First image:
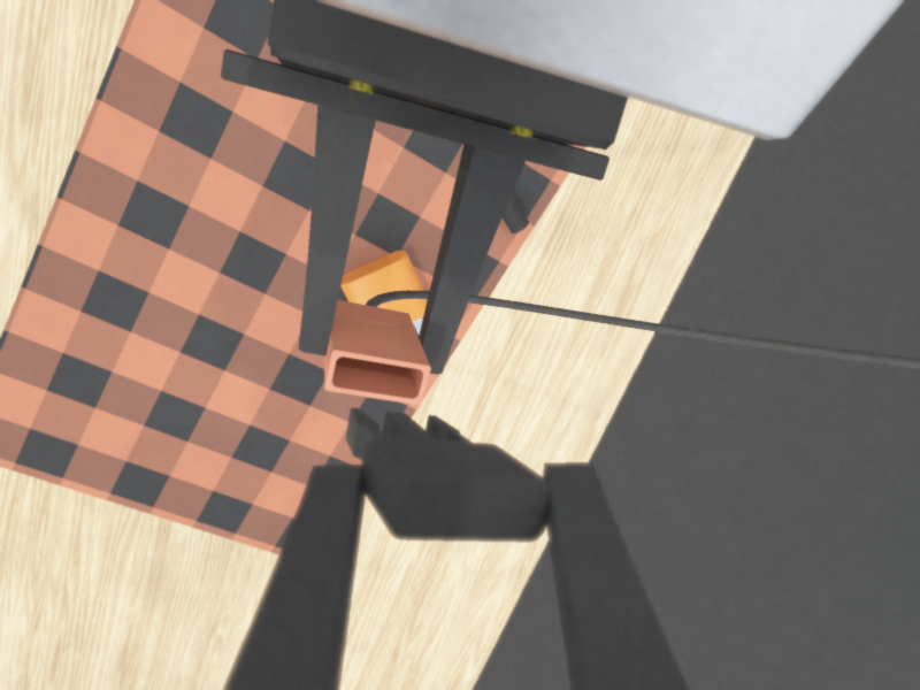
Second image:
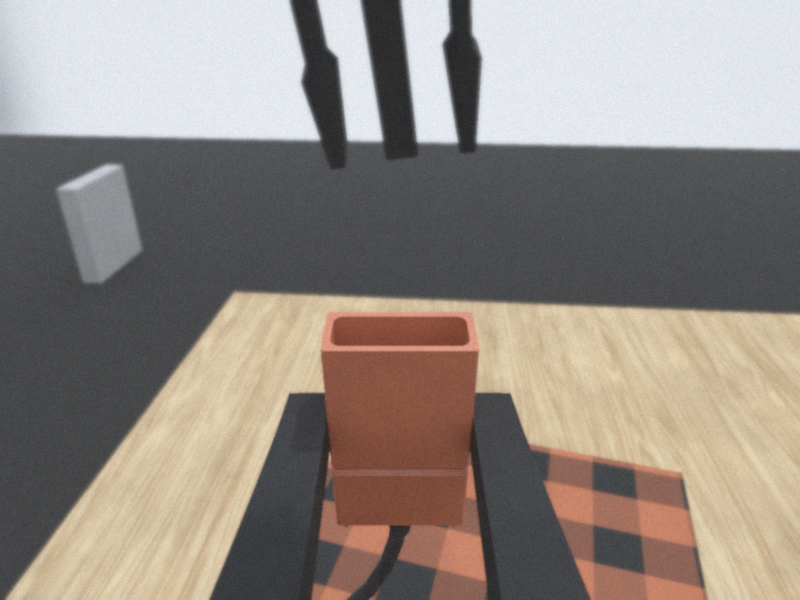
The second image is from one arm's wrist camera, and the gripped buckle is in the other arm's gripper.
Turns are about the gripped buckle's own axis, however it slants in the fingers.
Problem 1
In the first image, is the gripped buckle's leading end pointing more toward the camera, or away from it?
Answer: Away

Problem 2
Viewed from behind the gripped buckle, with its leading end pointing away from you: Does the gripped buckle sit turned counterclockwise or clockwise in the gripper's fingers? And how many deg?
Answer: Clockwise, 11°
